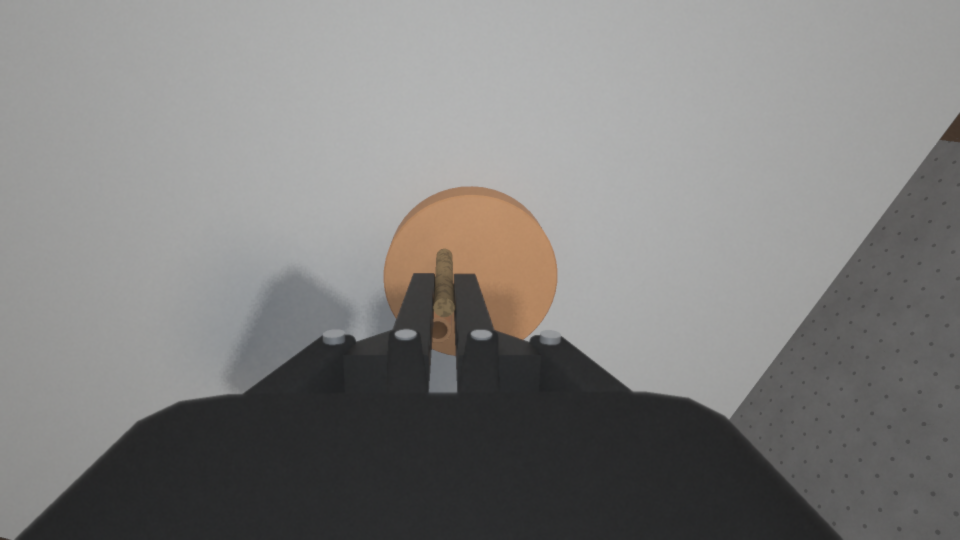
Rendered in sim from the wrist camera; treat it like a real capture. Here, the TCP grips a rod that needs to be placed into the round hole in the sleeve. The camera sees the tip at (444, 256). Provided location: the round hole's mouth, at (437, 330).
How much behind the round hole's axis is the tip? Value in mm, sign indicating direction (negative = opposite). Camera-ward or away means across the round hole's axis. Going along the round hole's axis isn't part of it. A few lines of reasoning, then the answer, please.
Tip at (444, 256), round hole at (437, 330)
Gap along the axis ≈ 4.5 mm
Pushed straight in, it lands at (444, 252)
Its miss has a component of 78.3 px toward the viewer
Scale that way ≈ 2.29 px/mm
Offset = 78.3 / 2.29 = 34.2 mm
Answer: -34.2

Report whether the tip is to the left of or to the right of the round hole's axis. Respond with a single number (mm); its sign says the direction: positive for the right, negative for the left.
1.2

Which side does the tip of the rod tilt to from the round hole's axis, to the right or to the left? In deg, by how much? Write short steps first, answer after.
Tip at (444, 256)
30 mm back along its center line: (444, 285)
If it were straight, that would be at (443, 286)
The difference has a component of 1.1 px to the right
At about 3.07 px/mm, that's 1.1 / 3.07 = 0.4 mm
Its tail end leans asin(0.4 / 30) = 1° that way, so its tip points to the left
Answer: left, 1°

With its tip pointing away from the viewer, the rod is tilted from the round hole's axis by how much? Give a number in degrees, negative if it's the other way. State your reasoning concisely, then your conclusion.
Tip at (444, 256)
30 mm back along its center line: (444, 285)
If it were straight, that would be at (443, 286)
The difference has a component of 0.9 px toward the viewer
At about 2.83 px/mm, that's 0.9 / 2.83 = 0.3 mm
Its tail end leans asin(0.3 / 30) = 1° that way, so its tip points away from the viewer
Answer: 1

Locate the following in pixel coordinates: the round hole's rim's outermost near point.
(438, 321)

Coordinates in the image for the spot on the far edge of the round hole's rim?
(437, 339)

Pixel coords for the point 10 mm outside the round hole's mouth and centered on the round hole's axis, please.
(436, 342)

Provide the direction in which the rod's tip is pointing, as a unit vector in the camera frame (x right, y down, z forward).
[-0.06, -0.34, 0.94]

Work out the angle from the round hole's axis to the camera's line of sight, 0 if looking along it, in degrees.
27°

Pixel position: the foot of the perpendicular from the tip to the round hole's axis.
(437, 335)
